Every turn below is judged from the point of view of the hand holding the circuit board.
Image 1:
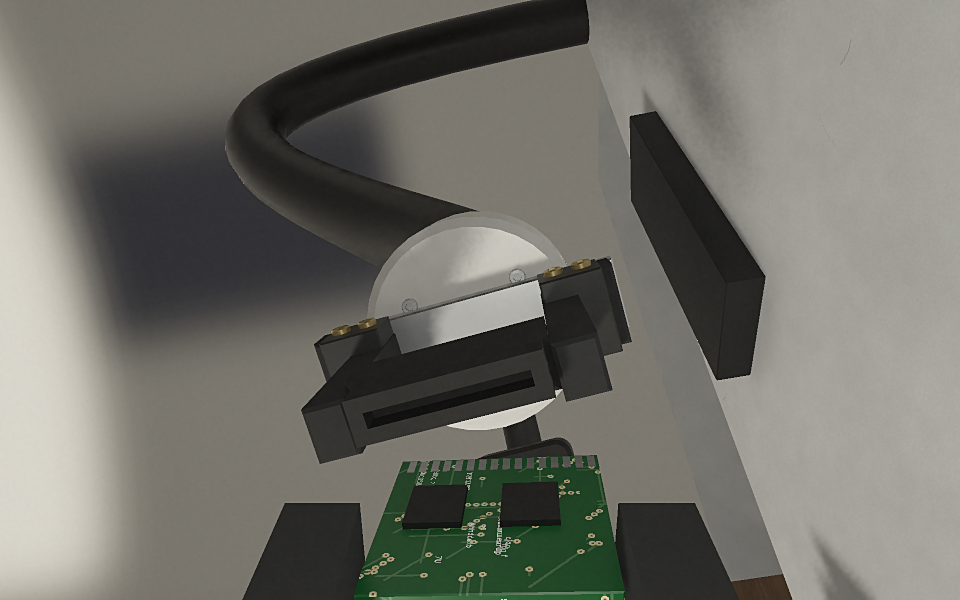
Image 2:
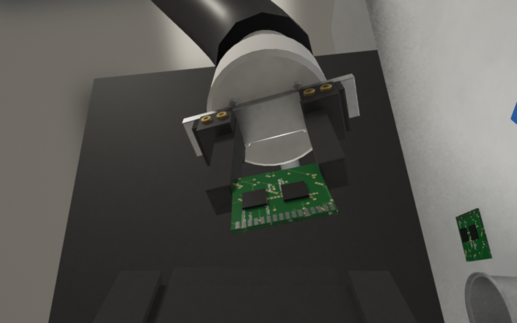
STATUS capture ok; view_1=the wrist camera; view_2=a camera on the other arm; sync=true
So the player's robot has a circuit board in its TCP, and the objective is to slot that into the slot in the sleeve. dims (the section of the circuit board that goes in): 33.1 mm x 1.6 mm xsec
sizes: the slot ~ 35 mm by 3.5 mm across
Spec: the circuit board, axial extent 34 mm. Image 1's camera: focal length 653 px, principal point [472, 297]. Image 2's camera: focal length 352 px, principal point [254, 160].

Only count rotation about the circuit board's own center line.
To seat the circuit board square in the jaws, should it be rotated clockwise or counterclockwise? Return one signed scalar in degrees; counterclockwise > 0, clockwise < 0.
-4

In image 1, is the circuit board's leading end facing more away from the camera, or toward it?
Away
